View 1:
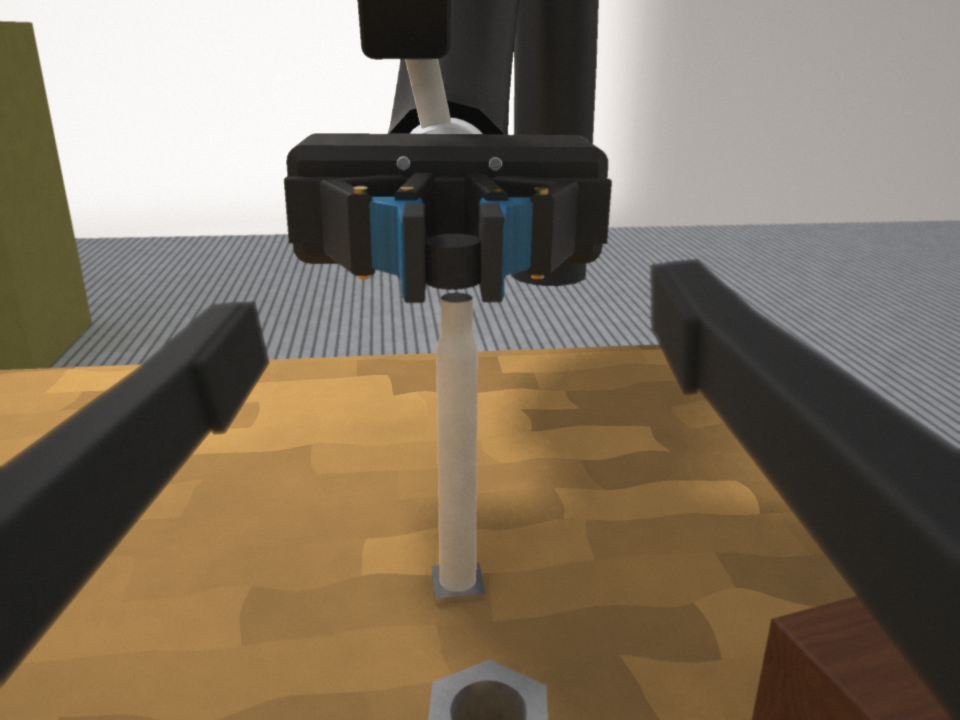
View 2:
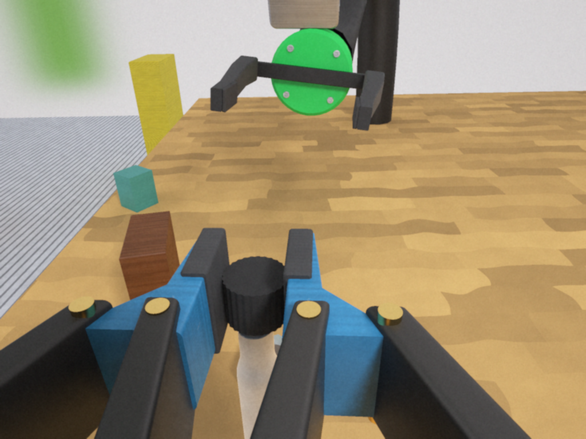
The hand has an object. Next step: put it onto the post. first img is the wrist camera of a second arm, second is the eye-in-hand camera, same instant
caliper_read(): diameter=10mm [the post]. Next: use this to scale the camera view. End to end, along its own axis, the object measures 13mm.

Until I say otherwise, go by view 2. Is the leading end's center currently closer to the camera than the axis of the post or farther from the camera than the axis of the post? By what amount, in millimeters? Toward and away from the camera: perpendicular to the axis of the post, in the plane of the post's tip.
0.5 mm closer
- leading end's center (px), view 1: (453, 281)
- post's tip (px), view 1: (456, 297)
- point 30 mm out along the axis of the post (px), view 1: (456, 200)
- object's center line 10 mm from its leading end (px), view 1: (452, 249)
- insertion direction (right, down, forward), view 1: [-0.01, 0.92, 0.39]
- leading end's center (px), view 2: (257, 312)
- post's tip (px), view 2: (255, 325)
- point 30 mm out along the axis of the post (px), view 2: (247, 233)
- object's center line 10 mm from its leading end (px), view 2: (255, 283)
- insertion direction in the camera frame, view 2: [0.02, 0.88, 0.48]
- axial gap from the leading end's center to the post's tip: 5.1 mm
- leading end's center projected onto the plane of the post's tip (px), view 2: (258, 326)
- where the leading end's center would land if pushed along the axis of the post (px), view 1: (453, 297)
